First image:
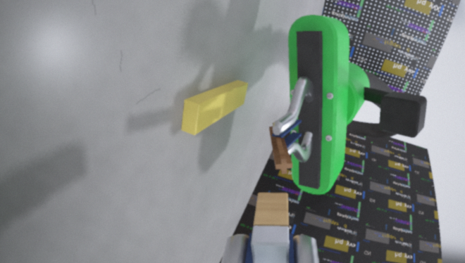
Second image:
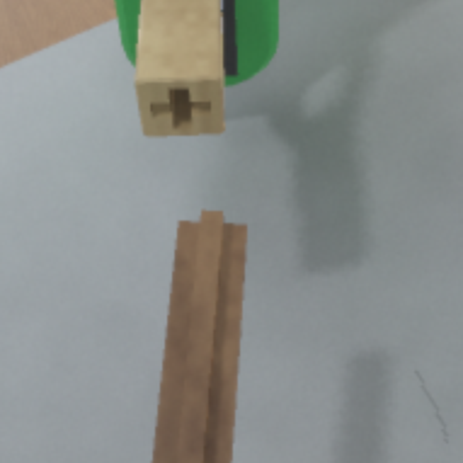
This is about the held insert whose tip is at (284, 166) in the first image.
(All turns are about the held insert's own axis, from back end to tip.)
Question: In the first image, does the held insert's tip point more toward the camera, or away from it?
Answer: toward

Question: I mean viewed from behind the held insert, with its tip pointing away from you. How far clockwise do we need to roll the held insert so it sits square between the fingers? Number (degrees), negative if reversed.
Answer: 0.3
